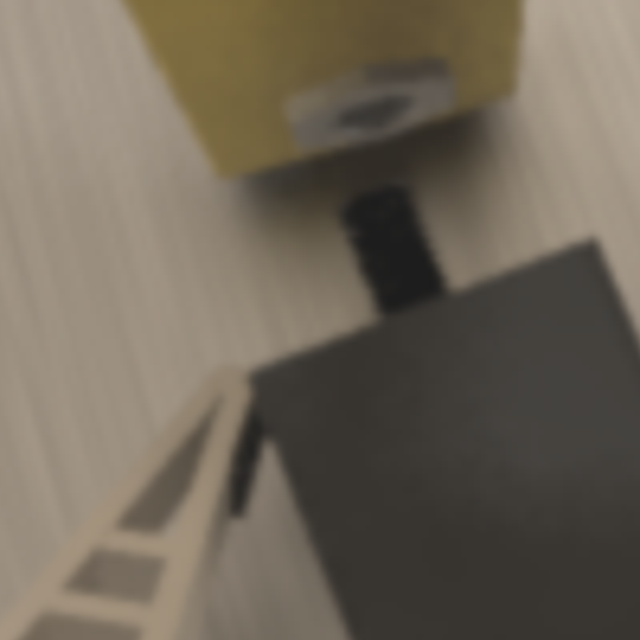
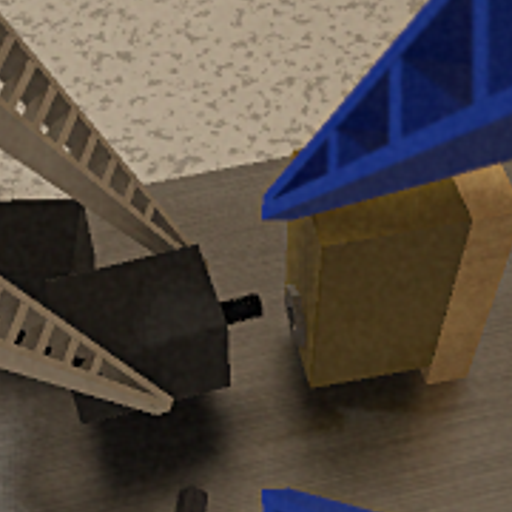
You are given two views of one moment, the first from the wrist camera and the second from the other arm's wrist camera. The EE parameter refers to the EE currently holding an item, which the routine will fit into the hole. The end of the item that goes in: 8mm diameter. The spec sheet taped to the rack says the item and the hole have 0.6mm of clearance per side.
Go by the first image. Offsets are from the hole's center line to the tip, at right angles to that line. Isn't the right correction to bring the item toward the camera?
No
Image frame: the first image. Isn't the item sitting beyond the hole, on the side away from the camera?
No
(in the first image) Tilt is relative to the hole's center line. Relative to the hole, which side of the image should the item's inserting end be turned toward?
Right
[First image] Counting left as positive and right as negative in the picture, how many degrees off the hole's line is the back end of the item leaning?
-5°
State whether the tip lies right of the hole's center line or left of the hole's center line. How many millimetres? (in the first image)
left, 2.5 mm
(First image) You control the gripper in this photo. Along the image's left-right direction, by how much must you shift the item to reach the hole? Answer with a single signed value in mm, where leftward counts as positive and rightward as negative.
-2.5 mm
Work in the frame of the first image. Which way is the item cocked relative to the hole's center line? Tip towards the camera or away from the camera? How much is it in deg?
0°
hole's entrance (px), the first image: (374, 114)
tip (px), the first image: (371, 197)
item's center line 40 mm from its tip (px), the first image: (530, 587)
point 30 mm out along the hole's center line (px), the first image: (461, 401)
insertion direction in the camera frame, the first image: [-0.30, -0.90, 0.32]
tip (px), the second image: (259, 304)
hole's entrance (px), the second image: (291, 315)
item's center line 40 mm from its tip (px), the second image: (130, 337)
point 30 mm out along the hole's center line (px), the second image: (194, 333)
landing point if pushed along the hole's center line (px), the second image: (289, 299)
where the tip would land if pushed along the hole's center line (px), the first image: (345, 108)
